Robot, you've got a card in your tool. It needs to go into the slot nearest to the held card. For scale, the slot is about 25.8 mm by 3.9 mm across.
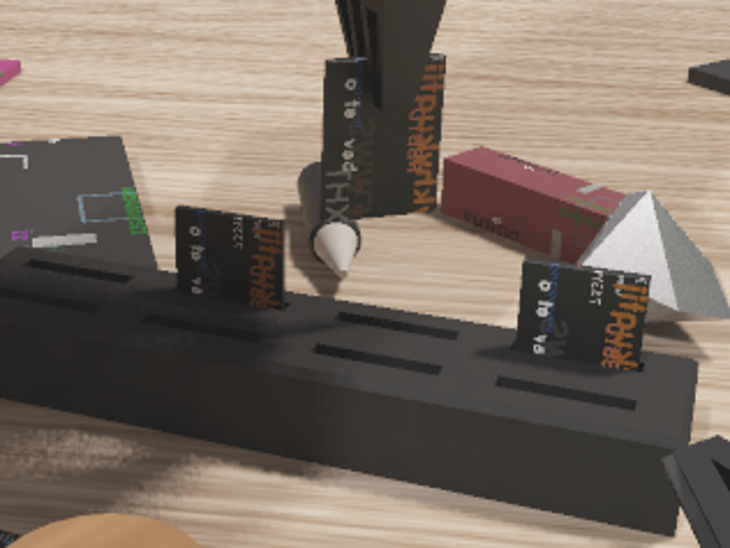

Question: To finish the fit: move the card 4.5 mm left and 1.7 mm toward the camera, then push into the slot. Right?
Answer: Not yet. That move goes the wrong way. Swing the card's top 2° toward the camera, pivoting on its leading end. Turn it 39° clockwise, as seen from its top. Move the card 4.5 mm right and 1.7 mm toward the camera. Then slide it straight in.
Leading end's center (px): (378, 215)
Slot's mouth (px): (396, 325)
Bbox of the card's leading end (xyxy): [319, 208, 435, 223]
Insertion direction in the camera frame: [-0.02, 0.91, 0.41]
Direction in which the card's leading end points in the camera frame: [-0.03, 0.93, 0.37]
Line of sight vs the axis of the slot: 62°
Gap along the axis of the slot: 23.4 mm
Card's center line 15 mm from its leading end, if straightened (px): (381, 144)
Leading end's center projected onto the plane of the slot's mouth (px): (374, 320)
